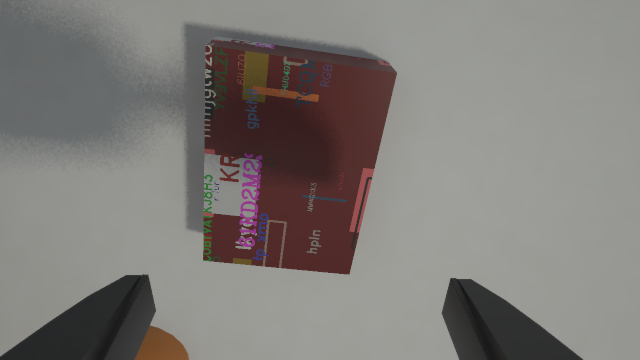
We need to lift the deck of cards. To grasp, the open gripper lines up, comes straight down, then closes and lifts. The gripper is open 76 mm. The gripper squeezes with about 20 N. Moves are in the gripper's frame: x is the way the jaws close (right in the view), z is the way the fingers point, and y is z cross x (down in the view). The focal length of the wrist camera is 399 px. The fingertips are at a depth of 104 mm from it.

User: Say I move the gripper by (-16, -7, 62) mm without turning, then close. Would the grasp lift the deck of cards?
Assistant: No

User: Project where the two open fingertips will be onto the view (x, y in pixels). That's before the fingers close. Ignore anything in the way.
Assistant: (162, 162) and (360, 166)

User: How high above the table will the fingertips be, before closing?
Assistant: 6 mm

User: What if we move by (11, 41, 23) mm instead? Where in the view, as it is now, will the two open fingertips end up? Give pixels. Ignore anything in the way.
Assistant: (223, 331) and (434, 333)

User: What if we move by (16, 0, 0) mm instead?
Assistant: (217, 293) and (506, 296)

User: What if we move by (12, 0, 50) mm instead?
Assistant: (231, 194) and (436, 198)
